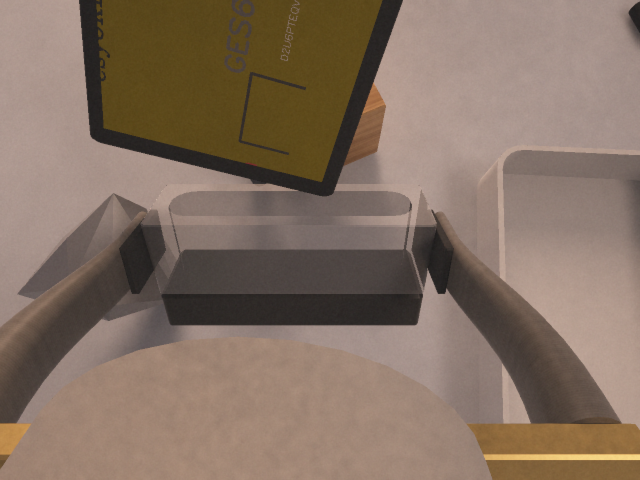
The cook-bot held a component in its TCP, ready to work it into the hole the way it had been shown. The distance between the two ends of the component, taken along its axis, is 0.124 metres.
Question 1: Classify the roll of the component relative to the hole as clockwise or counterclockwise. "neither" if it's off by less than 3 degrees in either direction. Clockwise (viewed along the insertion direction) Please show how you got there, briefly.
Across its tip, its midline runs from [96, 133] to [330, 190]
Matched to the hole, that would run from [96, 133] to [330, 190]
So it's rolled about 0°
=> neither
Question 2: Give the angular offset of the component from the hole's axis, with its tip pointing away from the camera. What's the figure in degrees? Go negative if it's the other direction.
8
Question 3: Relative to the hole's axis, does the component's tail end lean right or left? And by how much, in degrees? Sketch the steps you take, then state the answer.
Tip at [218, 163]
30 mm back along its center line: [234, 54]
If it were straight, that would be at [201, 46]
The difference has a component of 32.3 px right
At about 4.28 px/mm, that's 32.3 / 4.28 = 7.5 mm
Its tail end leans asin(7.5 / 30) = 14° that way, so its tip points left
=> right, 14 degrees
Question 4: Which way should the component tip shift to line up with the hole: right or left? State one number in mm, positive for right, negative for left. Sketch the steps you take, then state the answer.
Tip at [218, 163], hole at [290, 202]
Gap along the axis ≈ 13.1 mm
Pushed straight in, it lands at [225, 203]
Its miss has a component of 65.6 px left
Scale that way ≈ 3.36 px/mm
Offset = 65.6 / 3.36 = 19.5 mm
=> 19.5
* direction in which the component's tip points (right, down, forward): [-0.27, 0.73, 0.63]
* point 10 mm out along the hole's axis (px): [289, 172]
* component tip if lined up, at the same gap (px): [289, 162]
